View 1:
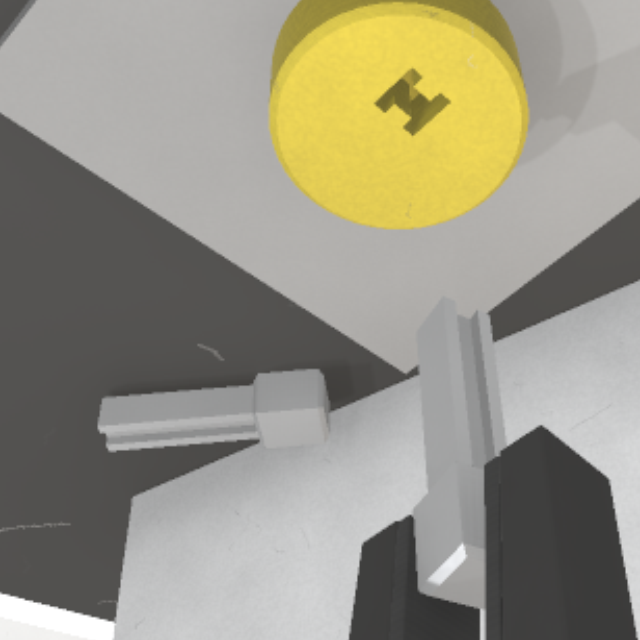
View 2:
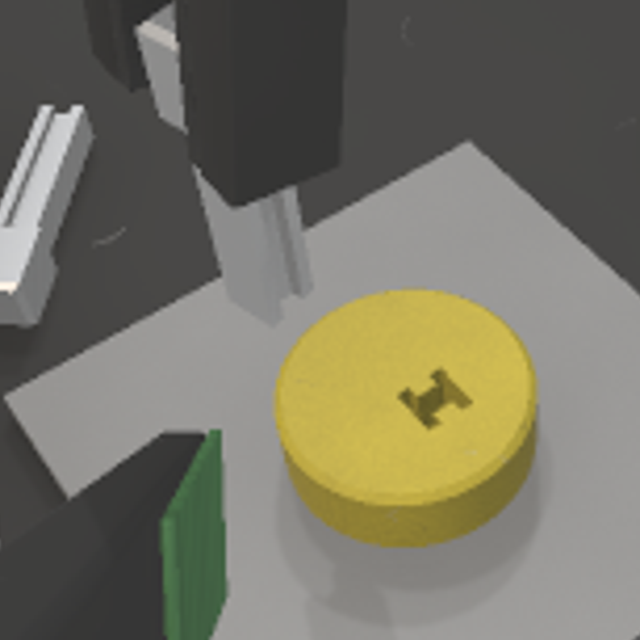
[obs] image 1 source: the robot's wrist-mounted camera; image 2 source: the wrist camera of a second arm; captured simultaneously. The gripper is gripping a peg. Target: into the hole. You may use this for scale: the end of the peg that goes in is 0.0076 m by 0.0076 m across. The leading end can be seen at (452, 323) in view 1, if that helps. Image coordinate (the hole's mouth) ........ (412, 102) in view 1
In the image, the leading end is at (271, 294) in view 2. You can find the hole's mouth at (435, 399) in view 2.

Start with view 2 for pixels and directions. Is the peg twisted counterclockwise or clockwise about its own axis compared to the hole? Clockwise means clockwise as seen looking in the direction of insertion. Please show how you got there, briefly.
Across its leading end, its midline runs from (250, 313) to (291, 276)
Matched to the hole, that would run from (245, 309) to (296, 280)
So it's rolled about 15° counterclockwise
Answer: counterclockwise
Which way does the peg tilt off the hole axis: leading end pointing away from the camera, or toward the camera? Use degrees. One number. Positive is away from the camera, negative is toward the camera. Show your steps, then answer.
If it were straight, the peg would be seen about 41° from end-on
It's seen about 41° from end-on
Its back end leans 41 - 41 = 0°
Answer: 0
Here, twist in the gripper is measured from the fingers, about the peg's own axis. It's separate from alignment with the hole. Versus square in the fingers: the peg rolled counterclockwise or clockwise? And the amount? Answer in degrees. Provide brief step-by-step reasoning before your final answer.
Across its leading end, its midline runs from (250, 313) to (291, 276)
Square in the fingers, that would run from (245, 309) to (296, 280)
So it's rolled about 15° counterclockwise
Answer: 15° counterclockwise
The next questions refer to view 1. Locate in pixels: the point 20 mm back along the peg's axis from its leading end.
(463, 429)
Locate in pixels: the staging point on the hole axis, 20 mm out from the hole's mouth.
(419, 189)
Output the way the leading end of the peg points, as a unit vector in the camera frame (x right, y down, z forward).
[-0.09, -0.77, 0.63]
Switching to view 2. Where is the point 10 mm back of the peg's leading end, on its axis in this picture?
(259, 241)
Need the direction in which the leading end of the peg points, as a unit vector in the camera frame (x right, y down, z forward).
[0.01, 0.65, 0.76]
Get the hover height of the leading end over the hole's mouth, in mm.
25.4
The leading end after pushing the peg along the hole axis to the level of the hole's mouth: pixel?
(297, 411)
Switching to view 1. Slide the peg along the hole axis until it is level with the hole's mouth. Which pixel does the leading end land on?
(441, 210)
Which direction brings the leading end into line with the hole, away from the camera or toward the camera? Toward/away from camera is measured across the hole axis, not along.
toward
